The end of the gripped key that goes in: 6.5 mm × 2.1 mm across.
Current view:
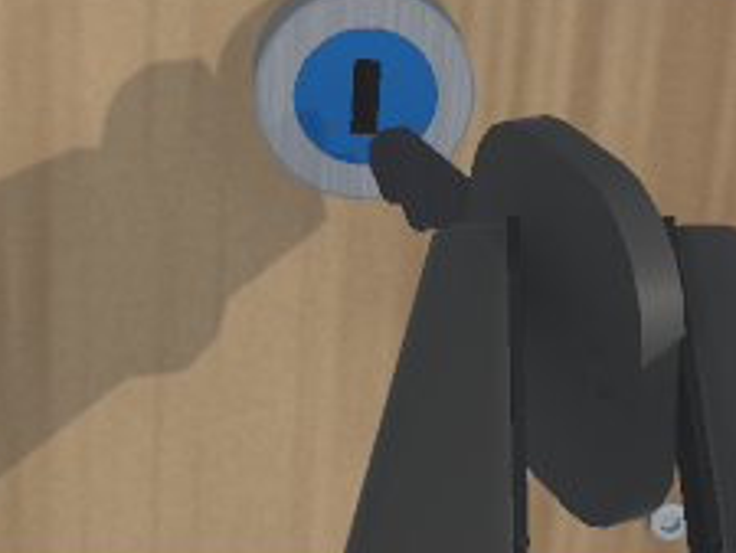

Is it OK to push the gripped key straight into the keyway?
No. Swing the gripped key's back end 16.6° left and 6.0° closer to the camera, pivoting on its tip. Twist it 4.5° clockwise, as seen from its back end. Move the gripped key 2 mm closer to the camera. Then slide it straight in.

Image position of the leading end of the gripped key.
(380, 151)

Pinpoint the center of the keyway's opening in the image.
(365, 96)

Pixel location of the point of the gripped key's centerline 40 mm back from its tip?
(613, 359)

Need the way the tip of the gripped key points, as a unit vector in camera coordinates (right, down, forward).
[-0.43, -0.36, 0.83]

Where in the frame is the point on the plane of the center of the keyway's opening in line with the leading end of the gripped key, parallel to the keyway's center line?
(371, 116)
